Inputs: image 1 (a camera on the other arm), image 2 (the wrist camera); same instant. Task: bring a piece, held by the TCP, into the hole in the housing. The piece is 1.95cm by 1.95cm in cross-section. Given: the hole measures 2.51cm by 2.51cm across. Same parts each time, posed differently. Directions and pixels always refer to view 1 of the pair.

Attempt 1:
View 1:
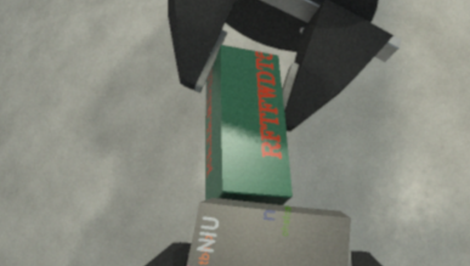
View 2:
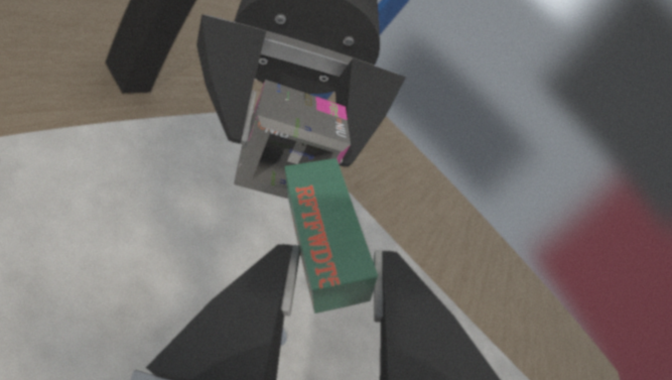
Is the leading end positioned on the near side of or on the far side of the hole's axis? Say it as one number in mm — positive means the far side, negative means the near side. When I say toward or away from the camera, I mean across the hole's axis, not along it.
1

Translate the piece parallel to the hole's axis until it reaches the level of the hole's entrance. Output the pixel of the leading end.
(245, 219)

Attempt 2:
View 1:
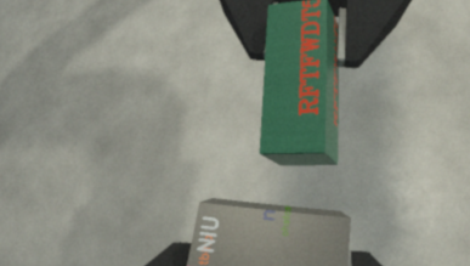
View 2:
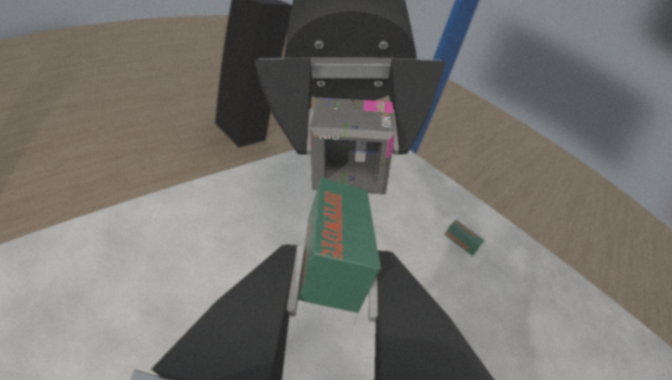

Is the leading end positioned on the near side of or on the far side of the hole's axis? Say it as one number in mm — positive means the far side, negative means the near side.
4

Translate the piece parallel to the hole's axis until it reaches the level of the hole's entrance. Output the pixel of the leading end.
(292, 229)

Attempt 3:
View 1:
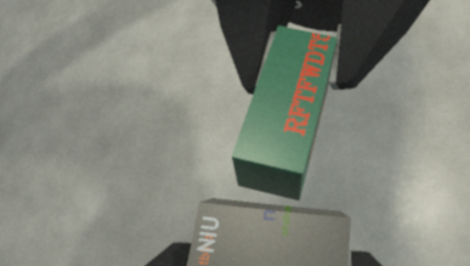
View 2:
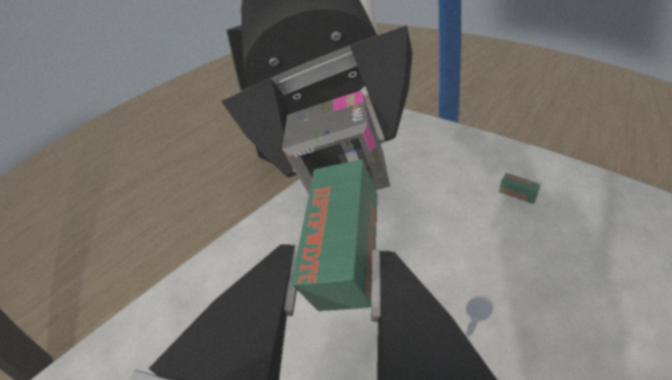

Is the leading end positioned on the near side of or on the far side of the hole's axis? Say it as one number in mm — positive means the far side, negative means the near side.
-2

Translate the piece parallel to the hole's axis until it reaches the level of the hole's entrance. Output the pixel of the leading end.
(261, 218)

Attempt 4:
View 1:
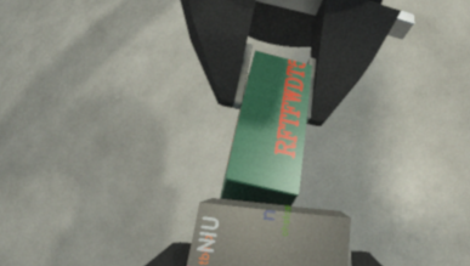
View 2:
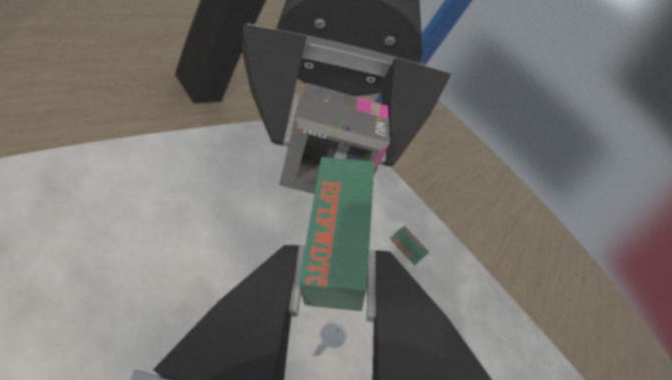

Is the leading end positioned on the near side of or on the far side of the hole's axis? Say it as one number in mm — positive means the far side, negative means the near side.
-1

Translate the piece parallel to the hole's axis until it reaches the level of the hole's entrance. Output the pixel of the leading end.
(253, 218)
